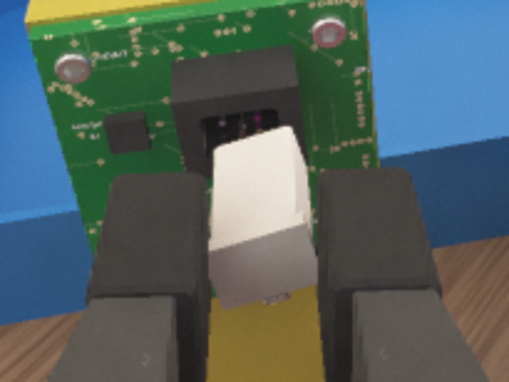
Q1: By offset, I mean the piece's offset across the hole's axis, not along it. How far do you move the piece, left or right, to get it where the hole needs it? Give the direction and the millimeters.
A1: 2.4 mm left
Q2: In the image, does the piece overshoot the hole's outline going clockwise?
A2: No.
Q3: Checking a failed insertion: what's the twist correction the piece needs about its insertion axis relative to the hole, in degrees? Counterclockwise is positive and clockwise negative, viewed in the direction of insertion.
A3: -11°
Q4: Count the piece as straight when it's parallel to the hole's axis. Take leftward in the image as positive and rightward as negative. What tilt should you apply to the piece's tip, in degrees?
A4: 3°
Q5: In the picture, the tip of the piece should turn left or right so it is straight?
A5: left
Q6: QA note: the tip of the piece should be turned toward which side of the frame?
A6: Left
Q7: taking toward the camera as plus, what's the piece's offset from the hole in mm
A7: +4.9 mm
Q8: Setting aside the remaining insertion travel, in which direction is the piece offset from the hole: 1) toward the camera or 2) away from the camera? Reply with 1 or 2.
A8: 1
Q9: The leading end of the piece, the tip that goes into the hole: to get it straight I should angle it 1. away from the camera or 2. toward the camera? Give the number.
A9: 2
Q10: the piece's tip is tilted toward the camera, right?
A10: no
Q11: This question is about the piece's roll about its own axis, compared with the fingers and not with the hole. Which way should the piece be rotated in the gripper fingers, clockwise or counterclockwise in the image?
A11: Clockwise
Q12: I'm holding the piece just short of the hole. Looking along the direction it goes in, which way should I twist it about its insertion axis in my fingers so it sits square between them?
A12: Clockwise
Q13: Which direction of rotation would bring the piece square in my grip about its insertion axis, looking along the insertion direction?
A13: Clockwise
